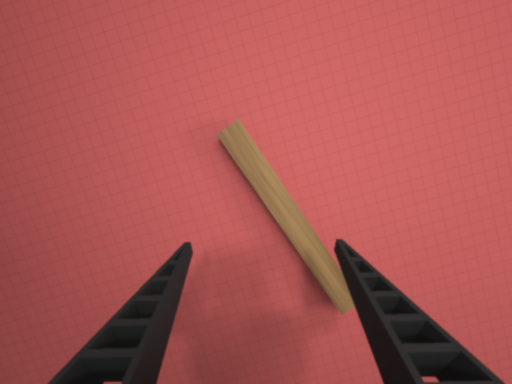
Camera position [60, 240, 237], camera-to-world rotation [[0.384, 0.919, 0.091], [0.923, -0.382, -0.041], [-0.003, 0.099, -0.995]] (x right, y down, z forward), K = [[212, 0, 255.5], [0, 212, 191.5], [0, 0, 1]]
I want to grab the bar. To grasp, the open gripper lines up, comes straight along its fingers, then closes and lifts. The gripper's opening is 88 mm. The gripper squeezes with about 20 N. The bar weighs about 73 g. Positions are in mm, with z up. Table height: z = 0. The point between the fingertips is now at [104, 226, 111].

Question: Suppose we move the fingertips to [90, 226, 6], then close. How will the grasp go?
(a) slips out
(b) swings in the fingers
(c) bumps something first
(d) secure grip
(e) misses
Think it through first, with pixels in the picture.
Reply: Open fingertips: [215, 202] and [294, 200]
Their height above the table: 6 mm
Way in: a finger hits the bar at [297, 212].
Answer: c
